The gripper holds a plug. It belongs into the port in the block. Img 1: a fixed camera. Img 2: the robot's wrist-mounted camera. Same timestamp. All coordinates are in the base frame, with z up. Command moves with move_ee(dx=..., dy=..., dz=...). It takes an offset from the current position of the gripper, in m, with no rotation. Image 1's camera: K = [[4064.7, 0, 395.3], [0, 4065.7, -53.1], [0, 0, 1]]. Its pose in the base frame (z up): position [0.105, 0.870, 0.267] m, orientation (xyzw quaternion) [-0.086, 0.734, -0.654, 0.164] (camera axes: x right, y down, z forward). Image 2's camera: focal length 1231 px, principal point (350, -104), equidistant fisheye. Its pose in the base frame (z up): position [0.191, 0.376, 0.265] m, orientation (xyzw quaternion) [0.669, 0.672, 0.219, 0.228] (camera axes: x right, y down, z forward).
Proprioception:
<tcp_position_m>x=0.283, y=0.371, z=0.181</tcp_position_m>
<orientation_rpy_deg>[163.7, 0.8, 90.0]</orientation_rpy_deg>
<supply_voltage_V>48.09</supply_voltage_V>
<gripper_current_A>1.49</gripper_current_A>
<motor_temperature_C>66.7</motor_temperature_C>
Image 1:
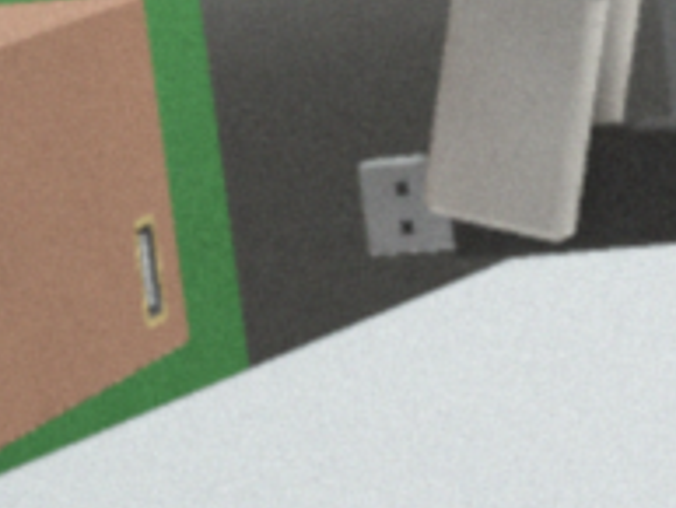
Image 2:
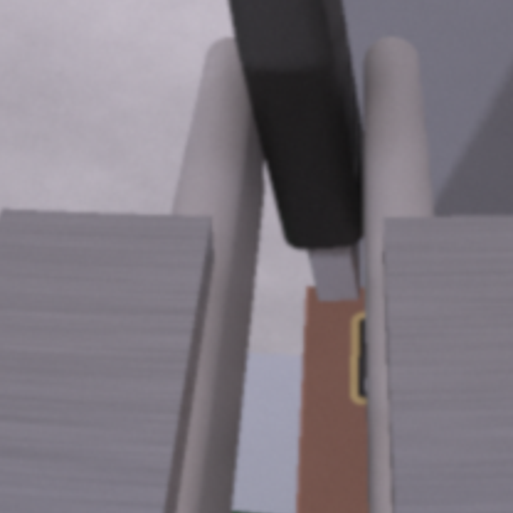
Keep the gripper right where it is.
move_ee(dx=0.000, dy=0.000, dz=0.000)
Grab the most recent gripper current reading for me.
1.49 A
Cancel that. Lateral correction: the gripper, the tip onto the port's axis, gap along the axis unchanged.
move_ee(dx=0.000, dy=0.005, dz=-0.006)
